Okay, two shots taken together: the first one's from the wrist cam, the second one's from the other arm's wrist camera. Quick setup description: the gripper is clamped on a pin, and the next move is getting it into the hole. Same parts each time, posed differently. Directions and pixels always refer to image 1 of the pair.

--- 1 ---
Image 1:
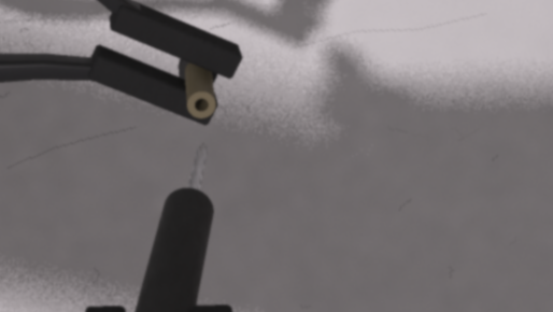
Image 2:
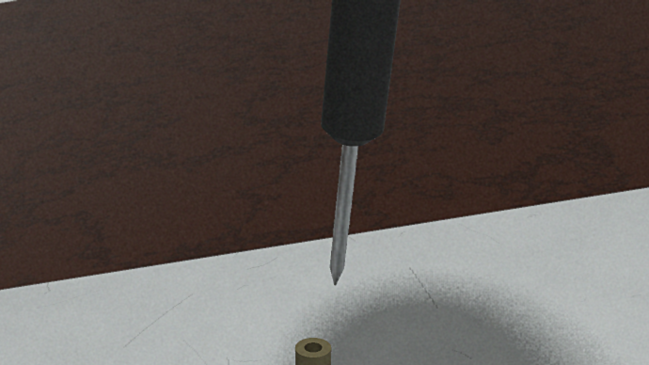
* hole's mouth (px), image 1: (201, 105)

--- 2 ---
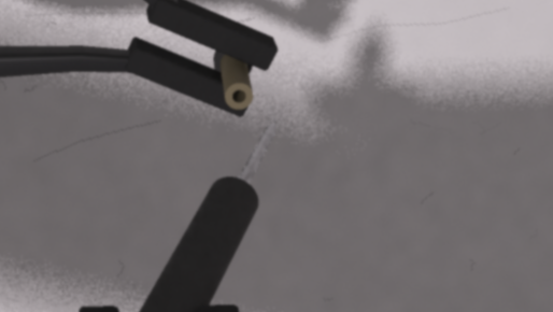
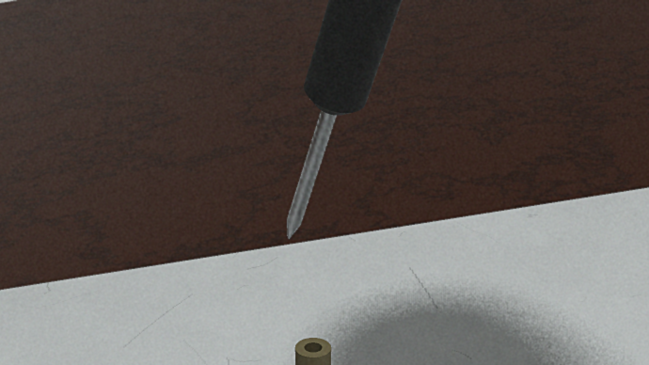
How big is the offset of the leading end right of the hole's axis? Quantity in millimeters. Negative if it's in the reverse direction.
6.3
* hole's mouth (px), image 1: (239, 96)

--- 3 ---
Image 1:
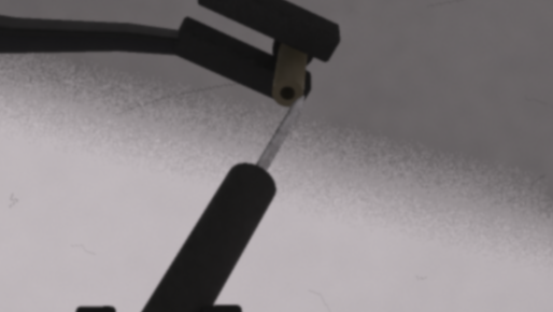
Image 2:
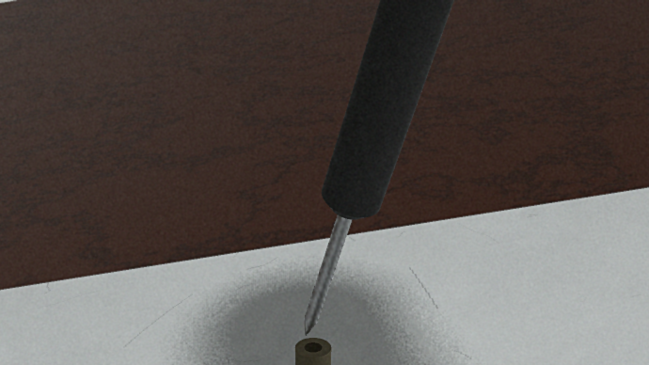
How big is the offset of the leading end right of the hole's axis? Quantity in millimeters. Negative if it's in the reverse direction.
3.3
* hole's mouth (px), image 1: (287, 93)

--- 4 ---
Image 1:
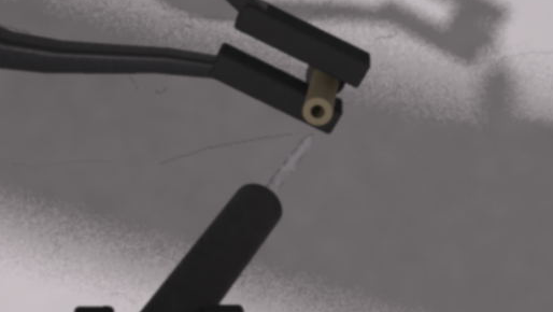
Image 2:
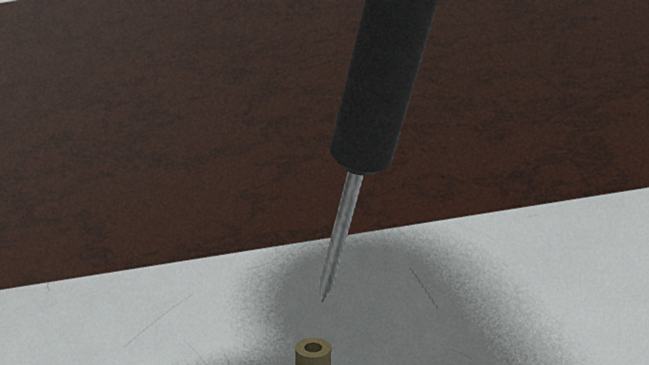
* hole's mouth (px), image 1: (317, 111)

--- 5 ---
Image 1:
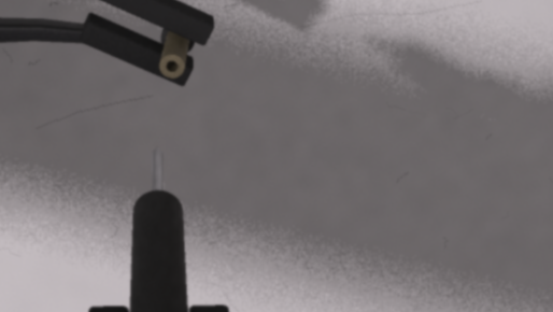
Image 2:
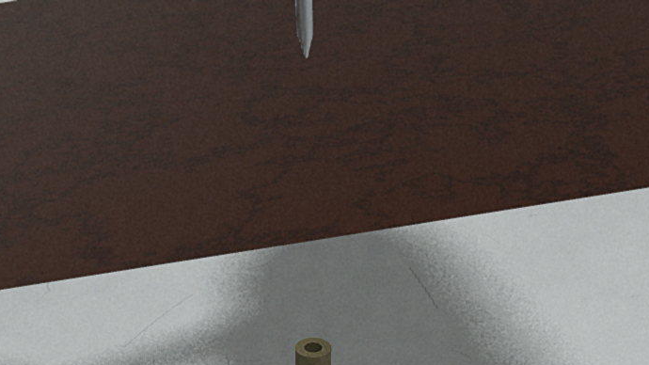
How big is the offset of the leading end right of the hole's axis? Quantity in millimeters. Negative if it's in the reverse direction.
0.6
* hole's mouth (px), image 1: (172, 66)
